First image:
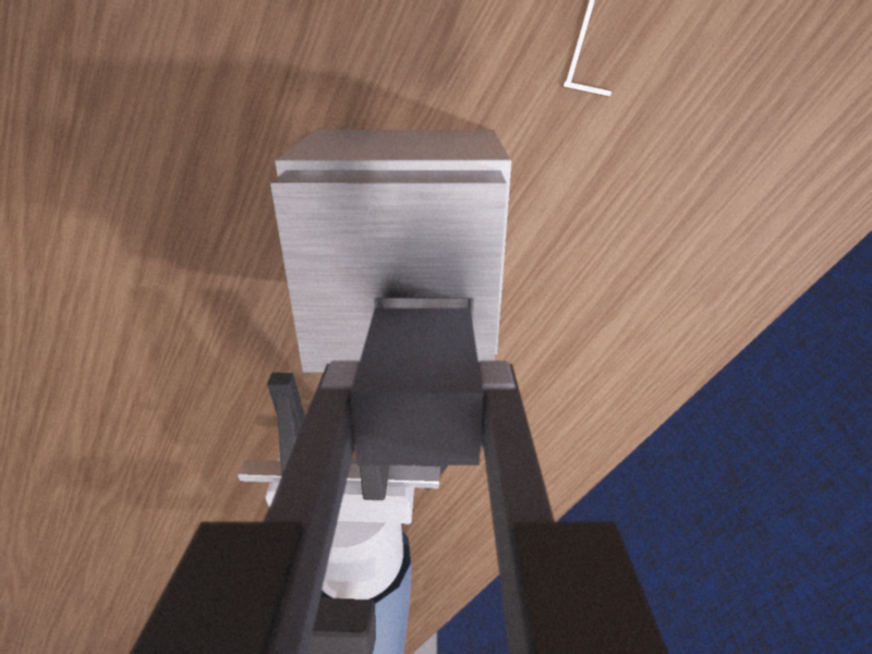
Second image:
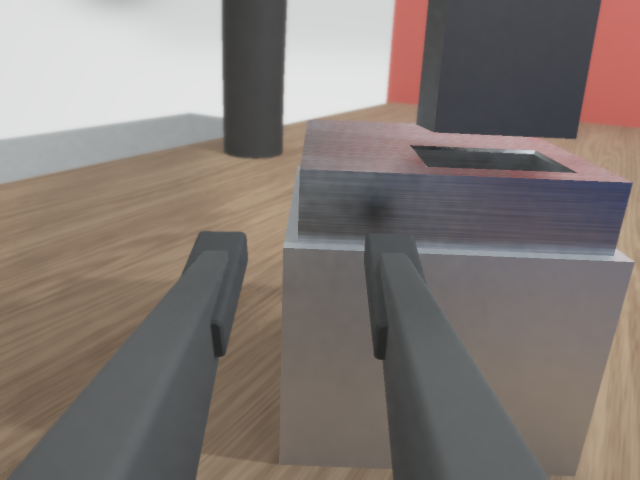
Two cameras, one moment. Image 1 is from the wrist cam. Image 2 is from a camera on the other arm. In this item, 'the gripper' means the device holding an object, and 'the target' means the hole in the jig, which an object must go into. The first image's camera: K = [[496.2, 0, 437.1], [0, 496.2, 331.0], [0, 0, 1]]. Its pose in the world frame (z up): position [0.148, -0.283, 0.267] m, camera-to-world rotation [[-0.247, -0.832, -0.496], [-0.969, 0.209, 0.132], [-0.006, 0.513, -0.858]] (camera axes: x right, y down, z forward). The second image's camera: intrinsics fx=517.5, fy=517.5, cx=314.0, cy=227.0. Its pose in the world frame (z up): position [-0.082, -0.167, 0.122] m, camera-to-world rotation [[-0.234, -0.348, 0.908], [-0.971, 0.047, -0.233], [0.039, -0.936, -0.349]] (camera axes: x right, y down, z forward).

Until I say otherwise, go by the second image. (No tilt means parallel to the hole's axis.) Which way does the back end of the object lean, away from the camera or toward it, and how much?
Away from the camera, 4 degrees.
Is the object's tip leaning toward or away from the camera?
It's leaning toward the camera.
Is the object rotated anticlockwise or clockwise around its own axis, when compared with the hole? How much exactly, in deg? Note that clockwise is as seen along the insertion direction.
0°
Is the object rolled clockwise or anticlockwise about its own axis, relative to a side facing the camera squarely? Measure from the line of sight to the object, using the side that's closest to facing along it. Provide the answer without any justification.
anticlockwise
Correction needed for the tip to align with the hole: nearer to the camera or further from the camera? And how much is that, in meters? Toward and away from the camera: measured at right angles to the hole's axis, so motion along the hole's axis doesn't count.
0.0001 m nearer
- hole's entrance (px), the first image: [424, 328]
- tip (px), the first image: [423, 337]
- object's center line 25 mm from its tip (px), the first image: [421, 370]
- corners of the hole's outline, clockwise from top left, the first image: [376, 299], [471, 299], [469, 355], [380, 355]
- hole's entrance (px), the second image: [486, 157]
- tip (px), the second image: [489, 131]
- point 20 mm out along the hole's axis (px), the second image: [497, 86]
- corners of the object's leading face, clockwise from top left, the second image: [416, 124], [536, 130], [576, 139], [434, 132]
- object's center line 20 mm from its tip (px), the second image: [499, 57]
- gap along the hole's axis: 0.0076 m
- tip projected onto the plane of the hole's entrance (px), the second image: [485, 157]
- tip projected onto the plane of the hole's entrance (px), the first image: [423, 328]
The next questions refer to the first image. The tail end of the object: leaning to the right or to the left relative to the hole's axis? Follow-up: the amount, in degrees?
0°
